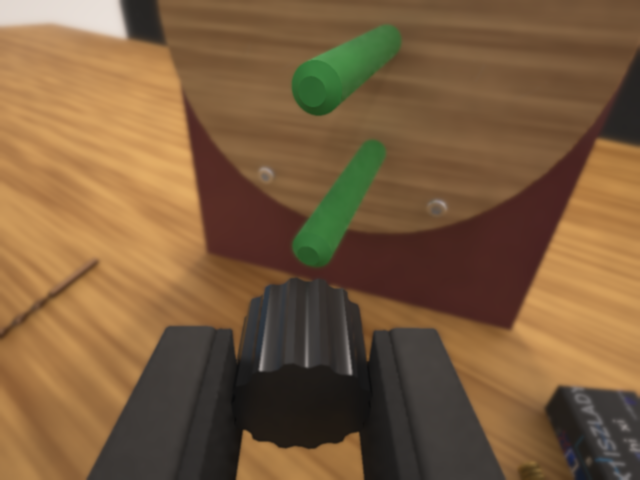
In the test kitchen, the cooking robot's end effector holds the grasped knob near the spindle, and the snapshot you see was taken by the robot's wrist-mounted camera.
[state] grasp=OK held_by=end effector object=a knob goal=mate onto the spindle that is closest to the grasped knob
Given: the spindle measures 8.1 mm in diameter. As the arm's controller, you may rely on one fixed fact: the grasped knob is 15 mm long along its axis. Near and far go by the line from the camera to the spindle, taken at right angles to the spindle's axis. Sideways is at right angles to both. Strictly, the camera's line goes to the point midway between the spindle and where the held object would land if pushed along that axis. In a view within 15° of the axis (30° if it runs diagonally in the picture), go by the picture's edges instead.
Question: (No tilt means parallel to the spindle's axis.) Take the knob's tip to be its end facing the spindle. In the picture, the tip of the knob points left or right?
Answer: left

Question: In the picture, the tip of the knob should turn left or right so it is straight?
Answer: right

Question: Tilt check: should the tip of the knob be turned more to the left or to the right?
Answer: right

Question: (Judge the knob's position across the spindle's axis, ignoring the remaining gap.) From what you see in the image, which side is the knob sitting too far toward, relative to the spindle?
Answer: The right

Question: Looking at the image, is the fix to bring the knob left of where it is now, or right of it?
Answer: The fix is to bring it left.
